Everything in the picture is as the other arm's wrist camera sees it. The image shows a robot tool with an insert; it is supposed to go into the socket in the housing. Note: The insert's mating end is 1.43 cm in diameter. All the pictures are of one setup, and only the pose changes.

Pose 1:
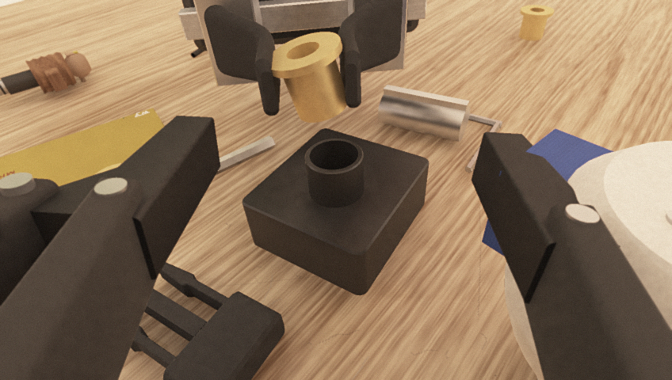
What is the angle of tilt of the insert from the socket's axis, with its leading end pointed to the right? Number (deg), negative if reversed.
+13

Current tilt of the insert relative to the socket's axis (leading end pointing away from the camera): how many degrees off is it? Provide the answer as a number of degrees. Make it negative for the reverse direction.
0

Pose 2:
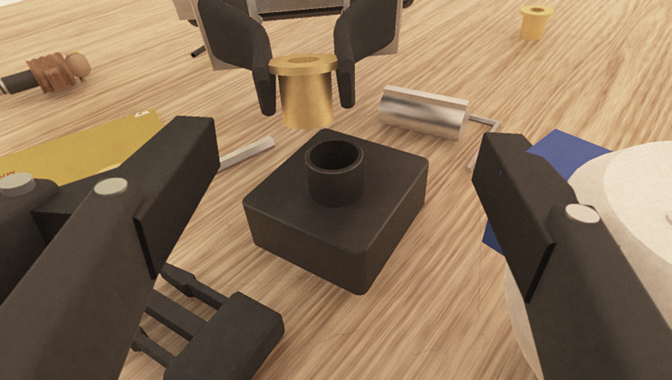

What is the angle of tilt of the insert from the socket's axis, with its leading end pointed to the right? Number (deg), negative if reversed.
-2

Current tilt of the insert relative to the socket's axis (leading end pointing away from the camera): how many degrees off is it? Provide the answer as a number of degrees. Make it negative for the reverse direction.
-13

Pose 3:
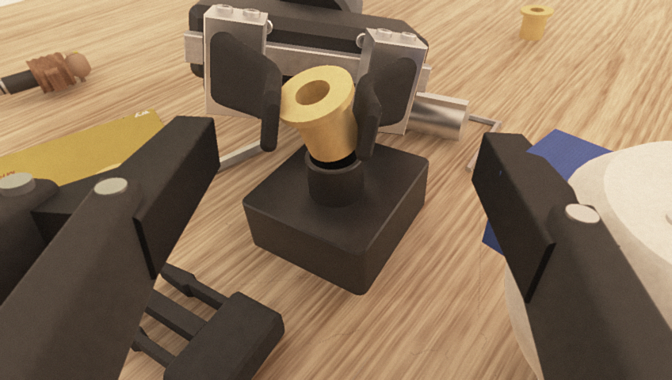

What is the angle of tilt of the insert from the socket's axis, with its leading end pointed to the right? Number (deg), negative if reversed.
+15

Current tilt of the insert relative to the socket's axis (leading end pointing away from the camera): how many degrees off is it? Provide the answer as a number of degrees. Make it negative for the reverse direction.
+9

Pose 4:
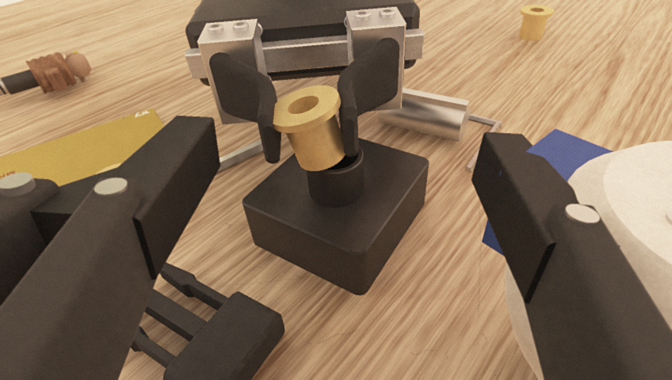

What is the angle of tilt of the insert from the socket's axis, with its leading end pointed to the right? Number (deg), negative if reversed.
+13

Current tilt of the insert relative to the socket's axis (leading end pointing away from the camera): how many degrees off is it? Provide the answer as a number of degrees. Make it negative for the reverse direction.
-2

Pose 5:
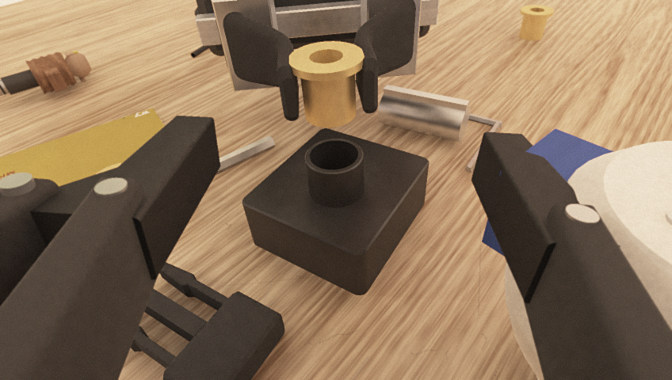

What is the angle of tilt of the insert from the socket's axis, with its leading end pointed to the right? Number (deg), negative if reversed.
0

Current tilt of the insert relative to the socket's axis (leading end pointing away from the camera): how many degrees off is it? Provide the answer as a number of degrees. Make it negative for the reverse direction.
0

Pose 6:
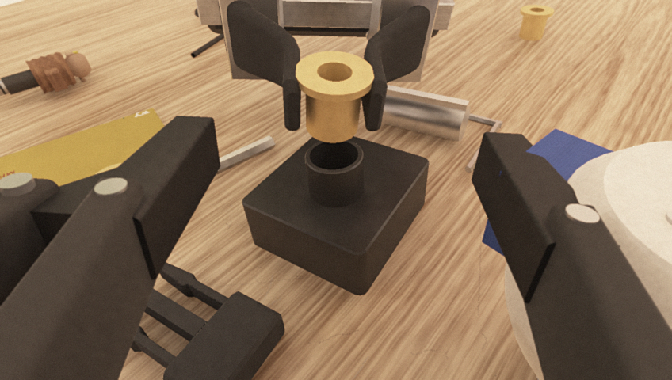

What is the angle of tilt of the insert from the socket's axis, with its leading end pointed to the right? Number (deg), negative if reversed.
-6

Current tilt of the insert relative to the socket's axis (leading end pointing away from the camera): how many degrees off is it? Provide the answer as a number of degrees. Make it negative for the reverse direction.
+7

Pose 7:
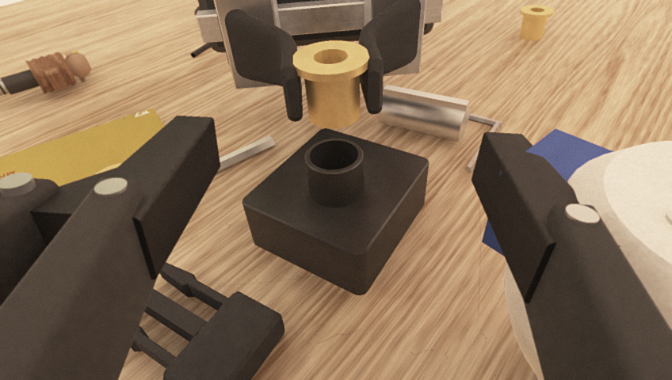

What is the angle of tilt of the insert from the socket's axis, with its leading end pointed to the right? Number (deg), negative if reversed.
0

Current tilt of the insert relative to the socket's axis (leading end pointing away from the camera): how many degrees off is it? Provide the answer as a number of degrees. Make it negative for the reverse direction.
+1

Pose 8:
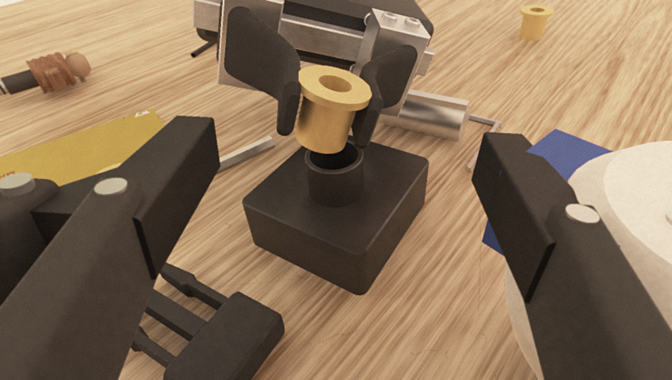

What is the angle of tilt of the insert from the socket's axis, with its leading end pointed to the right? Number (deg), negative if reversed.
-18

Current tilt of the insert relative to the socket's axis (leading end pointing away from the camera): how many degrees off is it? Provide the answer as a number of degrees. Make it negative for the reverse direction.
0
